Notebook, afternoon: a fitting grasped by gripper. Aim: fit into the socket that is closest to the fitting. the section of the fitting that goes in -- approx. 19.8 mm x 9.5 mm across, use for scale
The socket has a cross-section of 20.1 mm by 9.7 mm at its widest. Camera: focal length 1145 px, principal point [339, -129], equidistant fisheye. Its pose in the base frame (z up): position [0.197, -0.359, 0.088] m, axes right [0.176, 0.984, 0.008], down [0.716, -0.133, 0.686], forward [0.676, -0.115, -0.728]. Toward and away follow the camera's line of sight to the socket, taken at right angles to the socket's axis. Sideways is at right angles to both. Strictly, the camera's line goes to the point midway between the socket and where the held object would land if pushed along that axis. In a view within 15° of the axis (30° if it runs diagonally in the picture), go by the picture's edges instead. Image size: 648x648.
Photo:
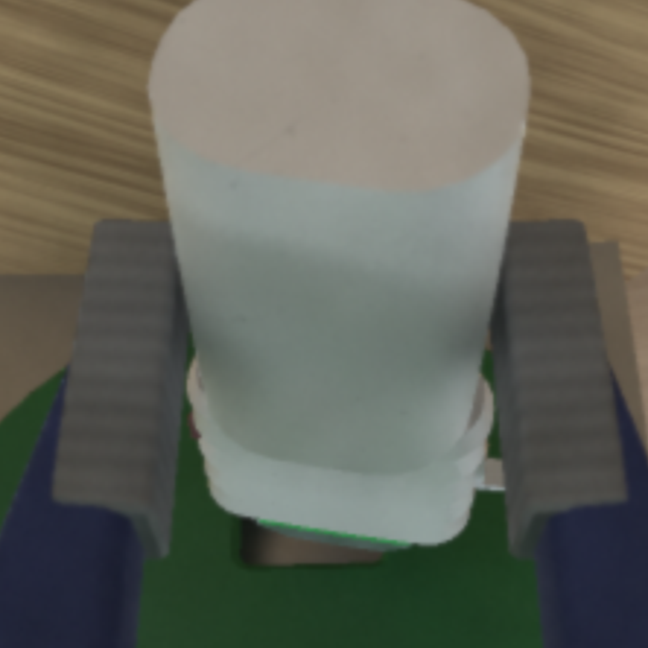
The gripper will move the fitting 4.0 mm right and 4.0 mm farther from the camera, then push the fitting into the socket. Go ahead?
Not yet. That move goes the wrong way. Tilt the fitting's back end 10° left and 3° closer to the camera, pivoting on its leading end. Roll it 10° counterclockwise, as seen from its back end. Shift the fitting 4.0 mm left and 4.0 mm farther from the camera. Then guide it straight in.
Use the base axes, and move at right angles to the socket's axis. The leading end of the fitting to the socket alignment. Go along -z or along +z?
-z
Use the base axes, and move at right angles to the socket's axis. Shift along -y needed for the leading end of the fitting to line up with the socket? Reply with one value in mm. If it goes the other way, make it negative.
5.4
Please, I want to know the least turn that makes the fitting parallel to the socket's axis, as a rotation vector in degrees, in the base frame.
[0, 7, 7]
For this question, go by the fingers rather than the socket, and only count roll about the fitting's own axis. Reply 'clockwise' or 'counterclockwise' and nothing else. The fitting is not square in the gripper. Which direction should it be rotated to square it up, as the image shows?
counterclockwise
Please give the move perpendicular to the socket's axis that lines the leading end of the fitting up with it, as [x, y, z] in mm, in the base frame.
[-0.3, -5.4, -1.6]
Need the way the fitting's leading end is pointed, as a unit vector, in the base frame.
[0.98, -0.18, 0.13]
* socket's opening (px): [309, 529]
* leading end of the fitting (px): [339, 522]
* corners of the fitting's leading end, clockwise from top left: [291, 491], [396, 507], [388, 552], [281, 535]
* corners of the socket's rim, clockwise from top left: [239, 499], [381, 494], [383, 560], [237, 563]
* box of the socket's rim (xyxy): [237, 494, 383, 563]
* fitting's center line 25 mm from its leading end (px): [339, 442]
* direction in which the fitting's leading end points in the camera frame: [0.00, 0.81, 0.59]
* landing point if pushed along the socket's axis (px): [348, 539]
